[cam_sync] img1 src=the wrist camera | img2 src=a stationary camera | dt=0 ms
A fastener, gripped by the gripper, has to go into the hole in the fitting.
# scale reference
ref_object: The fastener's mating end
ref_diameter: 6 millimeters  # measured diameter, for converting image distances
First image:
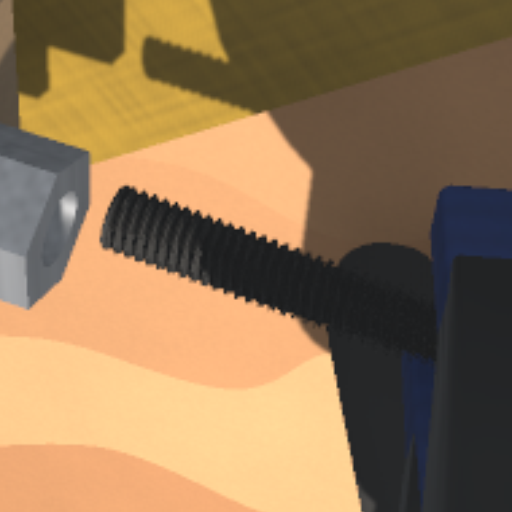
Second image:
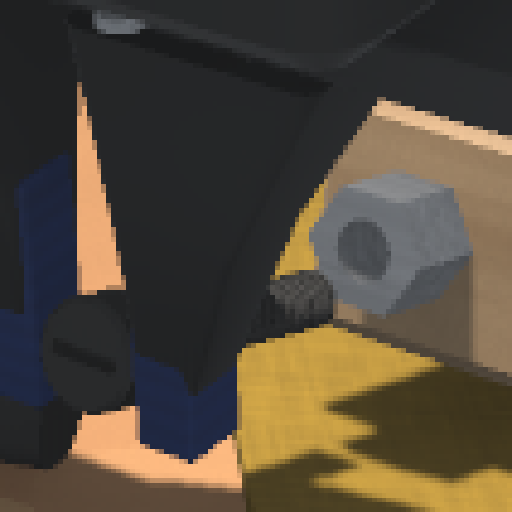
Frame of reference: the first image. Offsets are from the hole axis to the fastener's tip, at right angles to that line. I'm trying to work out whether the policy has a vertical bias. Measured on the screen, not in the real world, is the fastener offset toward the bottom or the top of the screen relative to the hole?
Top
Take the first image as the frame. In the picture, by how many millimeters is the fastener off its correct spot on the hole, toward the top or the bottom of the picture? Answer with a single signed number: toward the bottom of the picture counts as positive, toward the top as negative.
-2.4 mm
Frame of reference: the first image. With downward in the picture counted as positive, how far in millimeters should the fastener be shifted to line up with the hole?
+2.4 mm
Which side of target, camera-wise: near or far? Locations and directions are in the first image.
Far.
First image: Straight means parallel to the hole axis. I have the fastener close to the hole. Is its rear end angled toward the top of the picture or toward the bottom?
Bottom
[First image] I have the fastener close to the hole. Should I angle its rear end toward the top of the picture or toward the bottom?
Top
